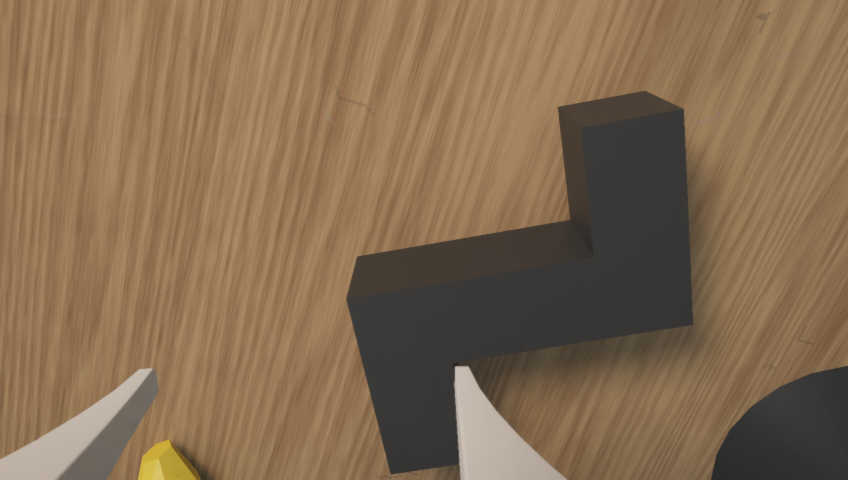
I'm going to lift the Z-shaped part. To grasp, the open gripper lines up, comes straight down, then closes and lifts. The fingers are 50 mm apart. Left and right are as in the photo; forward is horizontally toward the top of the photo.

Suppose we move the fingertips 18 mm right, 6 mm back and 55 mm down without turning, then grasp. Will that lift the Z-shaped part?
No

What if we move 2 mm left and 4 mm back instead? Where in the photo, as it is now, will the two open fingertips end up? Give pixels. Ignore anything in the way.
(145, 397) and (439, 395)

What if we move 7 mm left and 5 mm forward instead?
(112, 355) and (414, 352)

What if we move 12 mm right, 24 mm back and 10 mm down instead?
(257, 456) and (514, 454)

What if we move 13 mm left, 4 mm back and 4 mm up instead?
(75, 415) and (377, 413)

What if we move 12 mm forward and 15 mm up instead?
(102, 366) and (460, 363)

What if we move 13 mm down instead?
(184, 340) and (451, 338)

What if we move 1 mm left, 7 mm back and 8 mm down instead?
(173, 389) and (447, 387)
